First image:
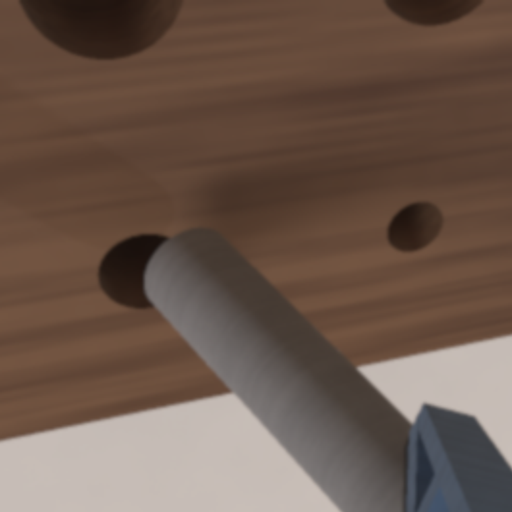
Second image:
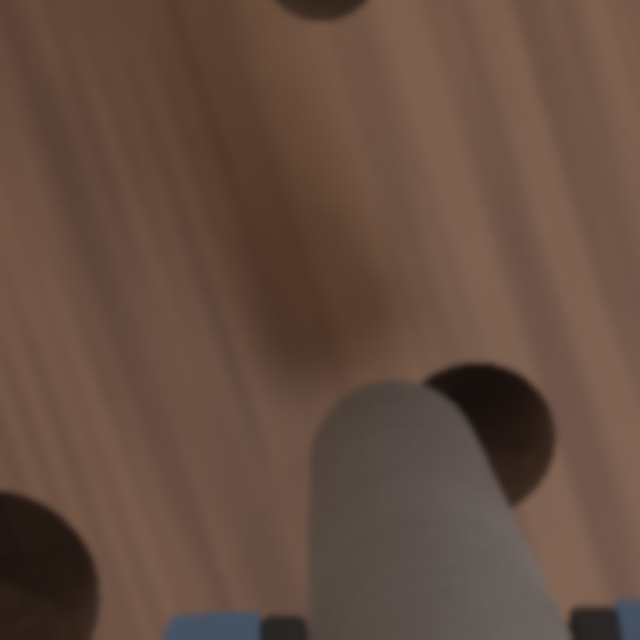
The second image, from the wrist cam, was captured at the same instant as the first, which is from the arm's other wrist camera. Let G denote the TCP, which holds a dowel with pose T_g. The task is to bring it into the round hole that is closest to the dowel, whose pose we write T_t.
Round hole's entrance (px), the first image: (146, 272)
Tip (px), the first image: (188, 270)
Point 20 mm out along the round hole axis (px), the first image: (175, 363)
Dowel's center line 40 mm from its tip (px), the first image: (363, 453)
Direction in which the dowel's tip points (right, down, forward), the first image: [-0.63, -0.63, 0.46]
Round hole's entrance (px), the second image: (474, 440)
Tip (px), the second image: (395, 470)
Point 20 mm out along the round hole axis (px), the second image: (520, 577)
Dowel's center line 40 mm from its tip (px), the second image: (427, 613)
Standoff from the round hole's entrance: 9 mm
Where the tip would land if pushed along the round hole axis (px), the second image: (381, 413)
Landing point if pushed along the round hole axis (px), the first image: (173, 230)

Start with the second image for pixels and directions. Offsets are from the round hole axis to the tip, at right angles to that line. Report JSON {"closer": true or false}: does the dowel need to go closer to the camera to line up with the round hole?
{"closer": false}

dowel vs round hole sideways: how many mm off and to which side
7 mm, left

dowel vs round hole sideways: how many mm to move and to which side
7 mm, right

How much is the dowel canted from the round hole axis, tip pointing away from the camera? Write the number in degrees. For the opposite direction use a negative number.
+18

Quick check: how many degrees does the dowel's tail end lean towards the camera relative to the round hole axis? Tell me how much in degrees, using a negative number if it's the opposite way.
+18

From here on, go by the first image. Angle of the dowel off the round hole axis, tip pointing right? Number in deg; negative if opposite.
-18

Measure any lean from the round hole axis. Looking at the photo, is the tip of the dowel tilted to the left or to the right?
To the left.
